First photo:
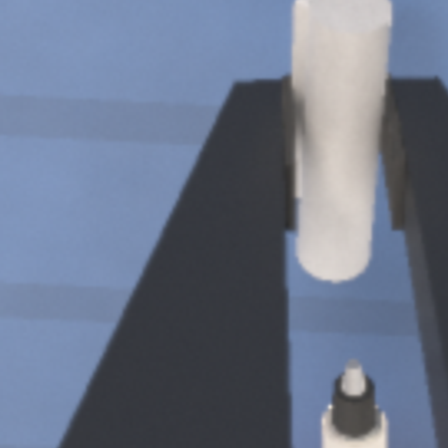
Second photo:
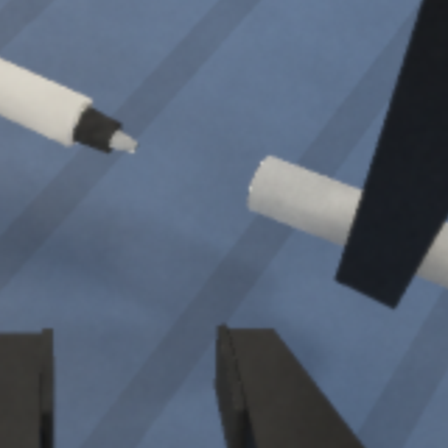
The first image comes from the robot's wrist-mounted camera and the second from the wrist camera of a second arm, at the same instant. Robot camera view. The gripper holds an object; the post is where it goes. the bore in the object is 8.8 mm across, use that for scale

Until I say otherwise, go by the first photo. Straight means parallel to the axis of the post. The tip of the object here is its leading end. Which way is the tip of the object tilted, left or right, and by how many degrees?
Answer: Left, 4 degrees
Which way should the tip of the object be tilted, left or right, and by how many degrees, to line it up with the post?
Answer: Right, 4 degrees
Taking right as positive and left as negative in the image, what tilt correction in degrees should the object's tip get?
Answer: 4°
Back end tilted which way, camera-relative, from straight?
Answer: Toward the camera.
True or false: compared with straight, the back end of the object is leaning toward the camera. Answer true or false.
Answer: true
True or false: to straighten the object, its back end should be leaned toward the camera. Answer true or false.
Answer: false
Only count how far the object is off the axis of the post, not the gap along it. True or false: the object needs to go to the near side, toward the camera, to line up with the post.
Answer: False
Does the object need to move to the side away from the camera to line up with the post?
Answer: Yes
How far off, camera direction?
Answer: 2.4 mm too close to the camera.
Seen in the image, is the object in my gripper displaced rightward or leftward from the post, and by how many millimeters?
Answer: Leftward, 3.0 mm
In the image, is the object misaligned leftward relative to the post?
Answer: Yes
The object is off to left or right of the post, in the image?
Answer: Left
